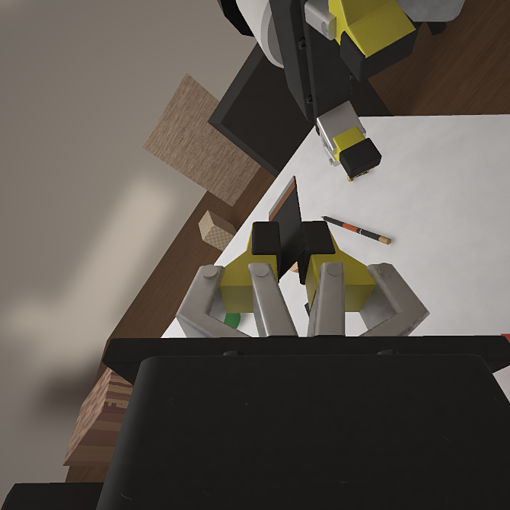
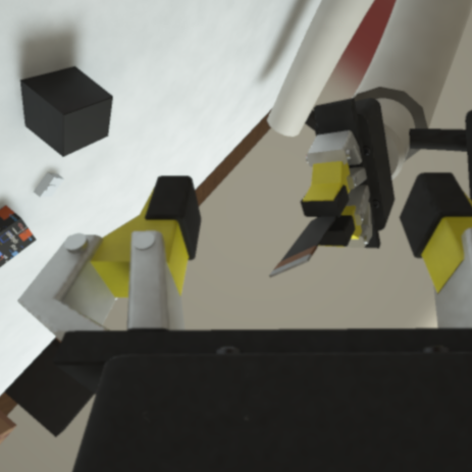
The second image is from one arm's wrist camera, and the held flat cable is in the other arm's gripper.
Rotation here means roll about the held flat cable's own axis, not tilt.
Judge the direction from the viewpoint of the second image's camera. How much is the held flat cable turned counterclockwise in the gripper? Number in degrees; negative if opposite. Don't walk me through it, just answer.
+27
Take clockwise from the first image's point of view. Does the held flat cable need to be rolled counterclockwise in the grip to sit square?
yes
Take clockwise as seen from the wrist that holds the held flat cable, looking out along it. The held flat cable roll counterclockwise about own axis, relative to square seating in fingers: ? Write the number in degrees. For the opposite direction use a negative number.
-27
